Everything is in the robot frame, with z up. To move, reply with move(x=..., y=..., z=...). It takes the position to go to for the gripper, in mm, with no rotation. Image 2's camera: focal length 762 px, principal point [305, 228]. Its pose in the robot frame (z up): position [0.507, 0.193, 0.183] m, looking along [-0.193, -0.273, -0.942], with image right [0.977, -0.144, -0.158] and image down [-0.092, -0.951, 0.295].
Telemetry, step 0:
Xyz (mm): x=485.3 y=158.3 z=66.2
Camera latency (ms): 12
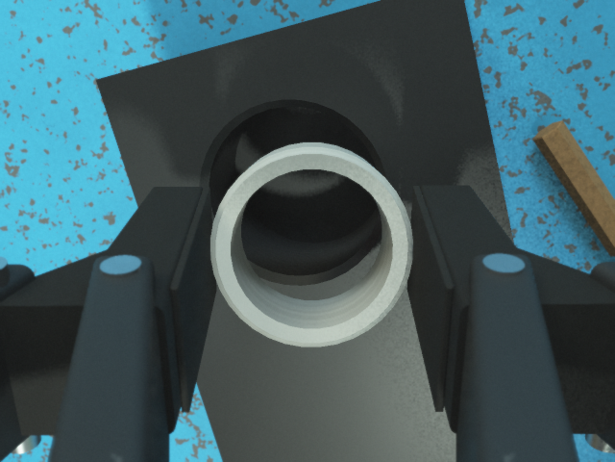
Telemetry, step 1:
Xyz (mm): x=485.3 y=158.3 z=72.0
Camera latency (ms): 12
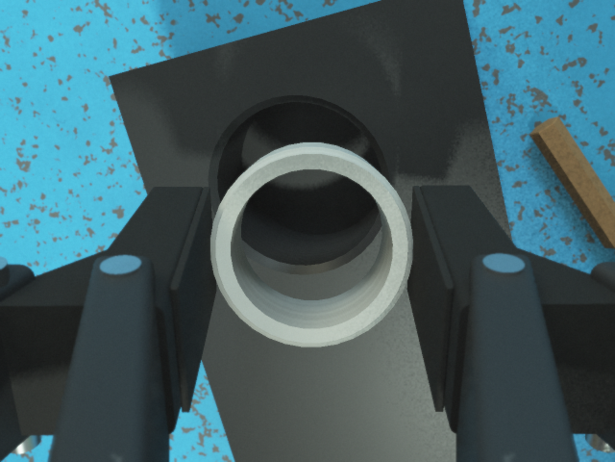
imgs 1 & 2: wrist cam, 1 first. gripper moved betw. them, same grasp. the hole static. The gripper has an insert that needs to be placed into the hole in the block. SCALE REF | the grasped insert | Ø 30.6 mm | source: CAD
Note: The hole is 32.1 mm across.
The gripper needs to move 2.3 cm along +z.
move(x=485.3, y=158.3, z=95.0)
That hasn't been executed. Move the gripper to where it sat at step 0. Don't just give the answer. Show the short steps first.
Now at x=485.3 y=158.3 z=72.0
Move by x=0.0 y=0.0 z=-5.8
x: 485.3 + 0.0 = 485.3
y: 158.3 + 0.0 = 158.3
z: 72.0 - 5.8 = 66.2
So: move(x=485.3, y=158.3, z=66.2)
